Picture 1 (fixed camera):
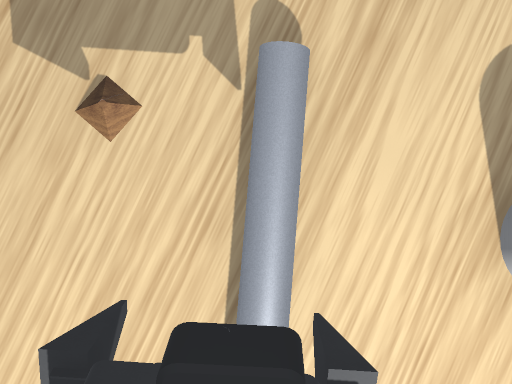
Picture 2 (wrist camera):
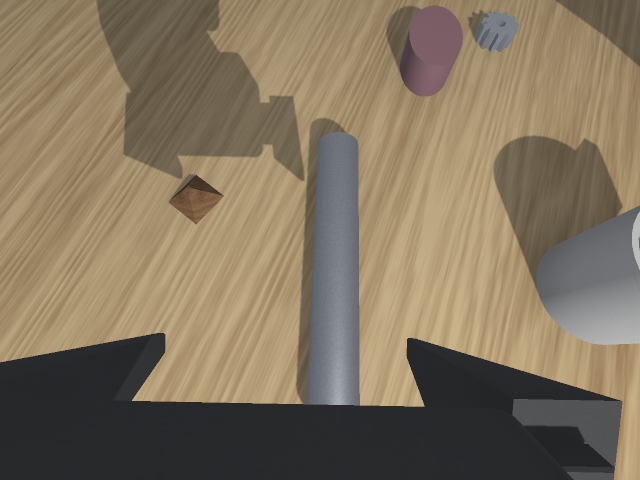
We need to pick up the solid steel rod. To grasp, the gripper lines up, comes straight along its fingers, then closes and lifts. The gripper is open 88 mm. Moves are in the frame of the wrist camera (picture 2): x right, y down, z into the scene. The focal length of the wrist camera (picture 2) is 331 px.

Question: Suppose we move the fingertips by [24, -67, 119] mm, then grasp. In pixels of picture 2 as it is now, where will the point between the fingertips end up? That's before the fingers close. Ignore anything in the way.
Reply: [336, 199]

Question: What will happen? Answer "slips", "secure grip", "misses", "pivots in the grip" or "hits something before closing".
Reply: slips
